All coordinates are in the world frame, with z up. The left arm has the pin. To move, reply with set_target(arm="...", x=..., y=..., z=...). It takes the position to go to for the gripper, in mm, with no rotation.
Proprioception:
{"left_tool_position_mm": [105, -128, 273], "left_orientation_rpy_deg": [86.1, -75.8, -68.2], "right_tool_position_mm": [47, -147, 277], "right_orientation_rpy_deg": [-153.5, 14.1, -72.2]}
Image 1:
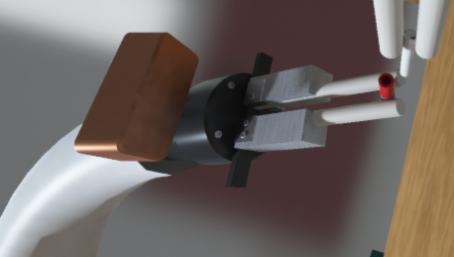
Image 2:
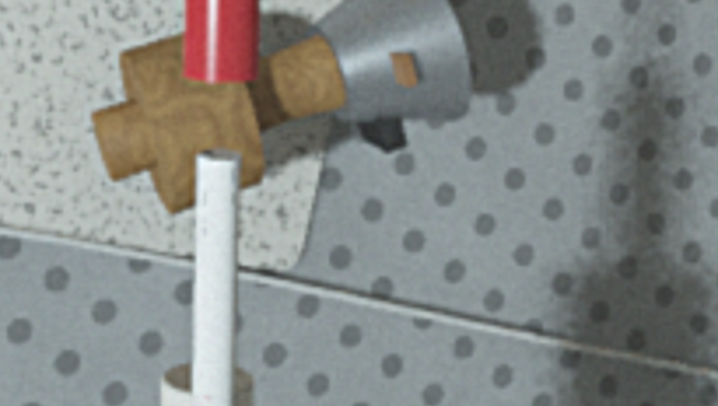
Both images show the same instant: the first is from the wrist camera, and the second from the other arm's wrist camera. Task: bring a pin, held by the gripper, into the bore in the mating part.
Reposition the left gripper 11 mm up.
set_target(arm="left", x=105, y=-128, z=284)
